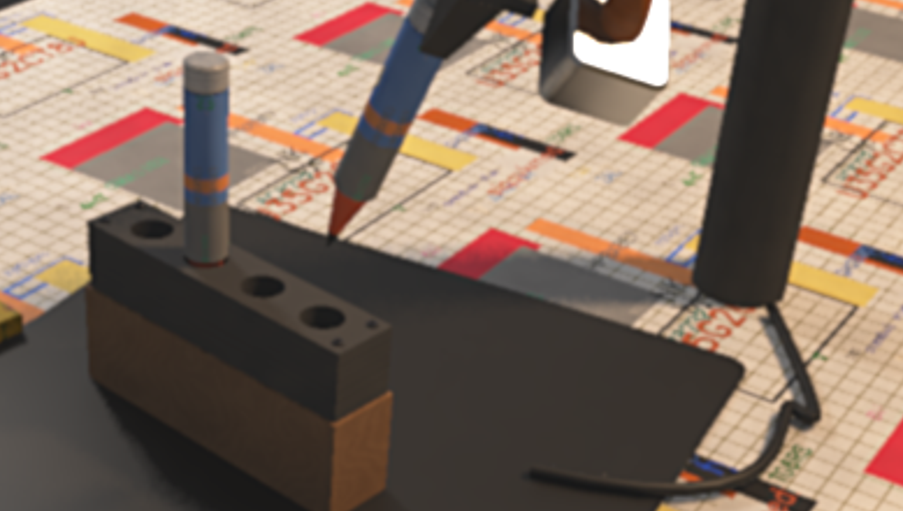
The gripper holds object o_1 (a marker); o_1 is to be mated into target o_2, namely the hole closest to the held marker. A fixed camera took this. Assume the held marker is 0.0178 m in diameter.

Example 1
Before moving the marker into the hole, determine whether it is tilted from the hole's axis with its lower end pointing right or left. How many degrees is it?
Left, 18 deg
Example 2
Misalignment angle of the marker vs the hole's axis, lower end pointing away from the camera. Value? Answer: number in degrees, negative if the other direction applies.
12
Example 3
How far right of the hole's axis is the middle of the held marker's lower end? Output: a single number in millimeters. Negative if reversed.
0.6
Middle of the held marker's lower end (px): (327, 244)
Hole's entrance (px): (322, 317)
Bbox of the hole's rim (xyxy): [298, 305, 345, 329]
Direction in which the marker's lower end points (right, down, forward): [-0.35, 0.64, 0.69]
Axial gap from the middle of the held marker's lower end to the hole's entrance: 32.1 mm
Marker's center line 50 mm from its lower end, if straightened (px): (333, 120)
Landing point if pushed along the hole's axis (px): (323, 318)
